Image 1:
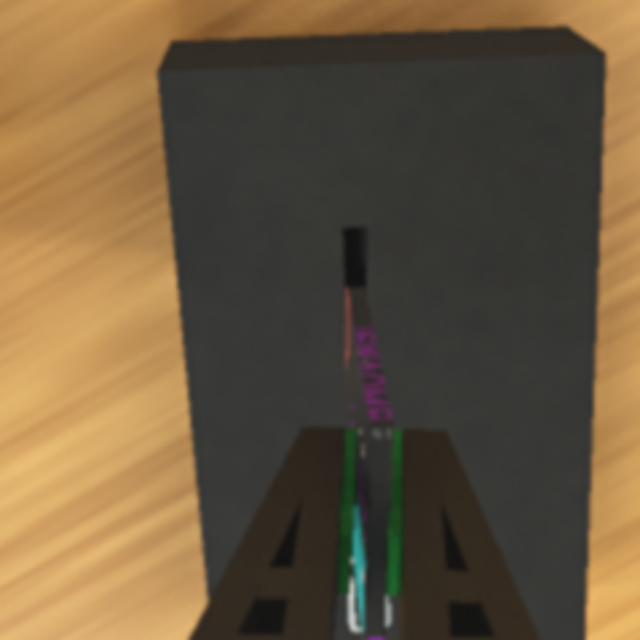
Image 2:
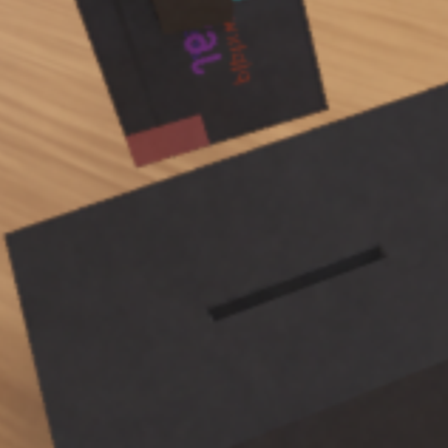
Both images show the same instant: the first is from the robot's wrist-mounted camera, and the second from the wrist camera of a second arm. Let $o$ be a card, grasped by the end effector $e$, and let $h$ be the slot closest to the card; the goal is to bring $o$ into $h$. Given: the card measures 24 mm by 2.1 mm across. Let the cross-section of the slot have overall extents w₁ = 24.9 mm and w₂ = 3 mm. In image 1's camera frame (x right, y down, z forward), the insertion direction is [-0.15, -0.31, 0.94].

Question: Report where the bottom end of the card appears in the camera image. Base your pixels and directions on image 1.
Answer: (354, 378)

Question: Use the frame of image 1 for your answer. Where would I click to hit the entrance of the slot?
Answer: (357, 310)

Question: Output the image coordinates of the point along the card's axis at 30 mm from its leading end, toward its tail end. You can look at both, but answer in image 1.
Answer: (376, 528)

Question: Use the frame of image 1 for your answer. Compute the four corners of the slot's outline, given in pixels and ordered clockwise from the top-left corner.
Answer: (343, 229), (364, 228), (370, 386), (350, 388)

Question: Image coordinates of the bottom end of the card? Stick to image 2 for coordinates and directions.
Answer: (232, 135)

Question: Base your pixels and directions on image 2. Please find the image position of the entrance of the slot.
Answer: (297, 281)

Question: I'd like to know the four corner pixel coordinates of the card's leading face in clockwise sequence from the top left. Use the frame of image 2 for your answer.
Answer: (133, 160), (324, 102), (329, 110), (136, 169)

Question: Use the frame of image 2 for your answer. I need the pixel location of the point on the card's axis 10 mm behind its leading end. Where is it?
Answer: (211, 63)

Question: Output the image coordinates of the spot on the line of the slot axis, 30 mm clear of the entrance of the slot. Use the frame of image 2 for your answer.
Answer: (245, 94)

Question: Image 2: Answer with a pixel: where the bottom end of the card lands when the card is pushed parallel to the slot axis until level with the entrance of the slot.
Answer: (280, 298)

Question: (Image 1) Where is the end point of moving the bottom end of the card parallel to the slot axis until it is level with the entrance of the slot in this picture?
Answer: (341, 291)

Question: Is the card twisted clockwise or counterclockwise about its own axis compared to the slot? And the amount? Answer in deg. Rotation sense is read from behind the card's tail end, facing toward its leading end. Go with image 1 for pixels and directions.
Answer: clockwise, 3 degrees

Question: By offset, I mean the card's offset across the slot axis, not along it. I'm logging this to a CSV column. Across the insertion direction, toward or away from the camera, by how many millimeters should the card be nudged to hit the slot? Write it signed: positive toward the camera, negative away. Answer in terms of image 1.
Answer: -3

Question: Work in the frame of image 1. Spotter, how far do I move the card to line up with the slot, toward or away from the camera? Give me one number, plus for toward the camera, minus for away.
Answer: -3 mm
